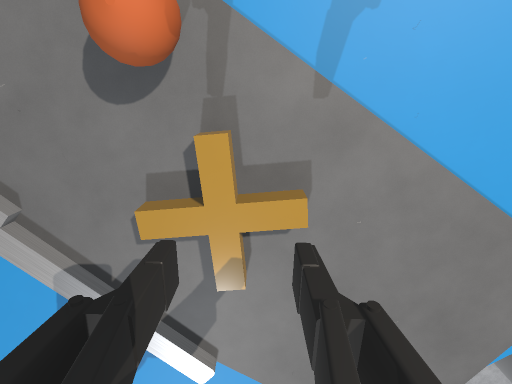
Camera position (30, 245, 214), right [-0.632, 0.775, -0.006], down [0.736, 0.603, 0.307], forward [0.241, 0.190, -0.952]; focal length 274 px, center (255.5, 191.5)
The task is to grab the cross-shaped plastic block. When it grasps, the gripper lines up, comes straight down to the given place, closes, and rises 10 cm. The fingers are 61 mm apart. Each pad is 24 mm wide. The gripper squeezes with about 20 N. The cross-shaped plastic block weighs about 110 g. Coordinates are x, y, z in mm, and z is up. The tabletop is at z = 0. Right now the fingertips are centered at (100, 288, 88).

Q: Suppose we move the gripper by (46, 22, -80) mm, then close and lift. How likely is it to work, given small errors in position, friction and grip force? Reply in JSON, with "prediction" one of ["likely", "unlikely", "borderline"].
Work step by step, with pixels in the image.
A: Open fingertips: (194, 261) and (265, 262)
Their height above the table: 8 mm
Way in: clear.
The fingers overlap it by 15 mm from their tips.
Width at the pads: 25 mm
Once gripped, the pads press on it head-on.
Weight: about 110 g
Center of mass: (223, 214), 46 mm horizontally from the middle of where it's gripped
The pads can hold that.
Answer: {"prediction": "likely"}

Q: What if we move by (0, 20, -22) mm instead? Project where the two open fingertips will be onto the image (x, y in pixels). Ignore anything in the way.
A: (214, 261) and (313, 263)

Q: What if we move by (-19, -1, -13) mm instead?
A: (201, 225) and (311, 227)

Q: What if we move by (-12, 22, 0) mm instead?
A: (225, 270) and (339, 272)

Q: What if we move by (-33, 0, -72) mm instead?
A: (229, 180) and (310, 181)

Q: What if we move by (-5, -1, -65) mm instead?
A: (204, 209) and (286, 210)

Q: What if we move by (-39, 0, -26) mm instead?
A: (227, 193) and (332, 195)

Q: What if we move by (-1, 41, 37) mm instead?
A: (234, 361) and (376, 364)

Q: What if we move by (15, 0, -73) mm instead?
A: (192, 224) and (269, 226)
